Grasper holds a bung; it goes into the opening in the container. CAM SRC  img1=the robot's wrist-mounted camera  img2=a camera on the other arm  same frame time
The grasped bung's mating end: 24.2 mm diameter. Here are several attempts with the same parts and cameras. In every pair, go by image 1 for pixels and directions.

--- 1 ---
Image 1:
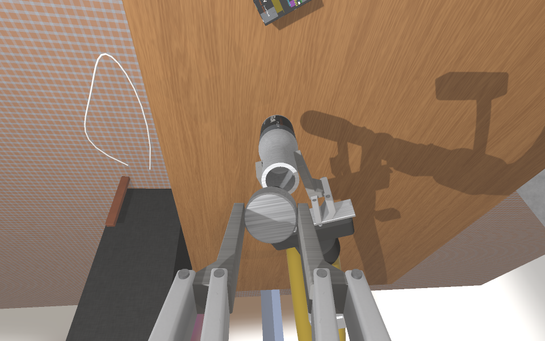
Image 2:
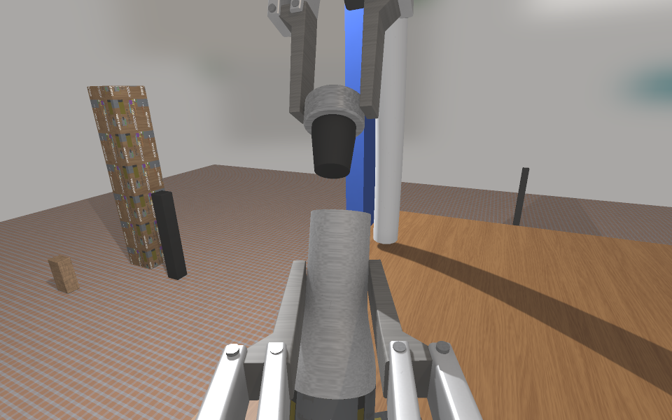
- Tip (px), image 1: (275, 197)
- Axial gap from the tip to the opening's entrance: 21.6 mm

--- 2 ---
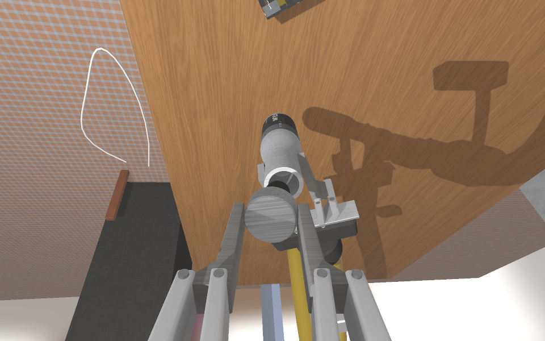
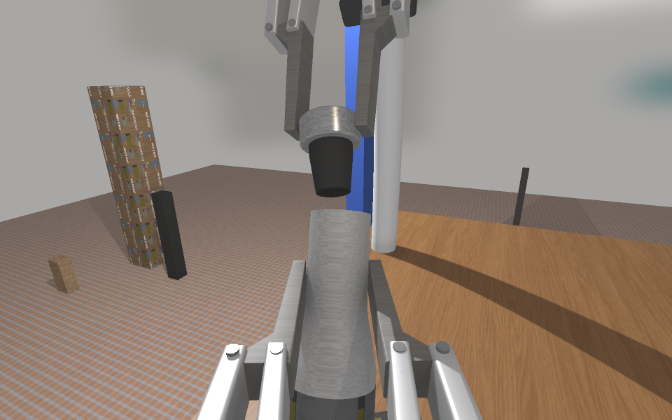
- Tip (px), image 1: (277, 191)
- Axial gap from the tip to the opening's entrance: 11.2 mm
